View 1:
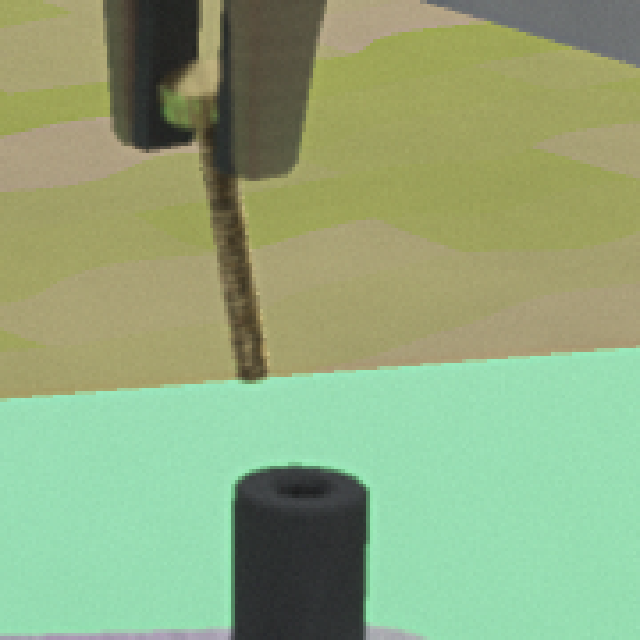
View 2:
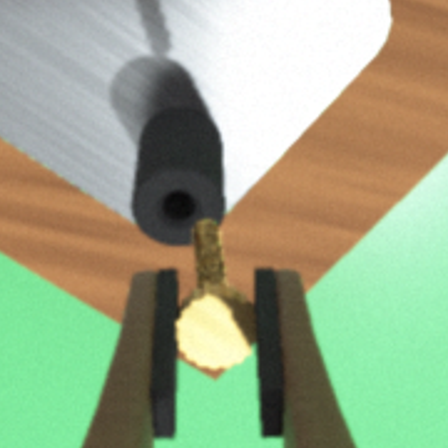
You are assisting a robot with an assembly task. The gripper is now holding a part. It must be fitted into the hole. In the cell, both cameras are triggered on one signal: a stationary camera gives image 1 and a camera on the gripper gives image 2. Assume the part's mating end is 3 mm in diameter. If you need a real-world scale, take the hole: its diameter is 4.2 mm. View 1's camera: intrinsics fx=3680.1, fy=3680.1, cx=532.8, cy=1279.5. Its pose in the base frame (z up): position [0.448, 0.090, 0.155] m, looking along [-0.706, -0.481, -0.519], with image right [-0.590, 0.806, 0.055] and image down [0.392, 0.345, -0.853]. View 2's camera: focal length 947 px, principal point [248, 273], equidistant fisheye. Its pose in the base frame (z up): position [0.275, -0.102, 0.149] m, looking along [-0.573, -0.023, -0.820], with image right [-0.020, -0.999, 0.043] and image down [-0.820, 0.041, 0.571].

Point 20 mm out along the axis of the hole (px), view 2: [174, 308]
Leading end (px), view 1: [253, 376]
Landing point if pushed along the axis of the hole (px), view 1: [251, 483]

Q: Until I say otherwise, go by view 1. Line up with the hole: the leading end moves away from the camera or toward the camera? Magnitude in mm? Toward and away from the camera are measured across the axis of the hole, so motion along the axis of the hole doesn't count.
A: Toward, 0.3 mm
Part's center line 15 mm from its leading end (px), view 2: [212, 285]
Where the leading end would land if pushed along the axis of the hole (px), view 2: [205, 190]
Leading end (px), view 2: [206, 230]
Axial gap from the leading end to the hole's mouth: 9.1 mm
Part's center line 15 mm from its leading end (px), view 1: [225, 202]
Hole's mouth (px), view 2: [178, 208]

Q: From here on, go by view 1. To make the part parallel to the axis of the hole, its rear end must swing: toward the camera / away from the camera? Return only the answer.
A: Away

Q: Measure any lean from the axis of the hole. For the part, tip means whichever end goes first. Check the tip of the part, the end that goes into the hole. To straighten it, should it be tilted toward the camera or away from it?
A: Toward the camera
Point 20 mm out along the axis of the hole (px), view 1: [307, 246]
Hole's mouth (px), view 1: [301, 486]

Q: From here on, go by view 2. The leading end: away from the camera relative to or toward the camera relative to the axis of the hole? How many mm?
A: Toward, 2.6 mm
